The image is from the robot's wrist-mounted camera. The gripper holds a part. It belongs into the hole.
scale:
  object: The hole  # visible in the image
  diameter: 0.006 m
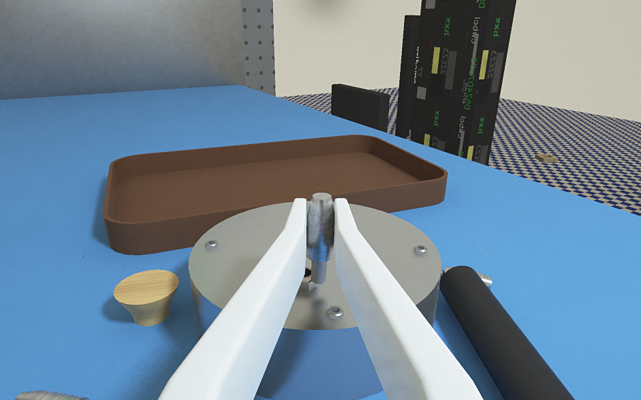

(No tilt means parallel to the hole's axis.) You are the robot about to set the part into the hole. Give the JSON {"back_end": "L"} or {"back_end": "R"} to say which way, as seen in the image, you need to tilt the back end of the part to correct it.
{"back_end": "L"}
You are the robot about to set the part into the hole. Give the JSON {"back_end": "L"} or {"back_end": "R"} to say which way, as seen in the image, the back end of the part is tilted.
{"back_end": "R"}
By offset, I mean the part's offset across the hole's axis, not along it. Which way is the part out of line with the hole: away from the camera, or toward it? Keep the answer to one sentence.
It is out of line toward the camera.
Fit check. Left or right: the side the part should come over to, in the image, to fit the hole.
Left
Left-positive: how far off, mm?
-5.4 mm
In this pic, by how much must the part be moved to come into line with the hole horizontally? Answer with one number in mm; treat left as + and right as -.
+5.4 mm
